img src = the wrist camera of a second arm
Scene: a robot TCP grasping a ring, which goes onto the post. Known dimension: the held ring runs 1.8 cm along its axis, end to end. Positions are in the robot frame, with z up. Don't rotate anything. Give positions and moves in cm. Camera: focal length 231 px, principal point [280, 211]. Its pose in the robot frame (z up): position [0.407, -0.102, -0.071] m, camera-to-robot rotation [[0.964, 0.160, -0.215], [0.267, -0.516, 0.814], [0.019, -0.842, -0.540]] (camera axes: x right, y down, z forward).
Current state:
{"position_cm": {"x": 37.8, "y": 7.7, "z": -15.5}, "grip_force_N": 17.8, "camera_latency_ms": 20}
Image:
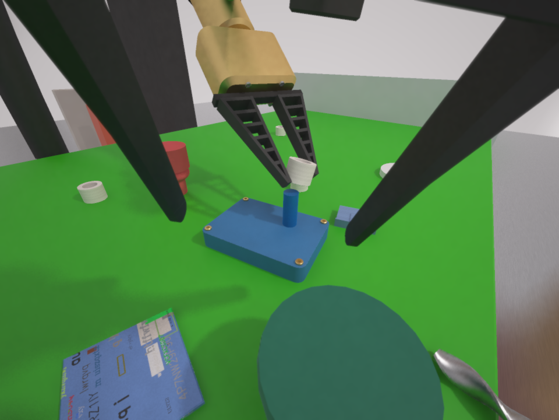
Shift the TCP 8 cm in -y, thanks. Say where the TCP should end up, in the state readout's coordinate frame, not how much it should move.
{"x": 37.8, "y": -0.3, "z": -15.5}
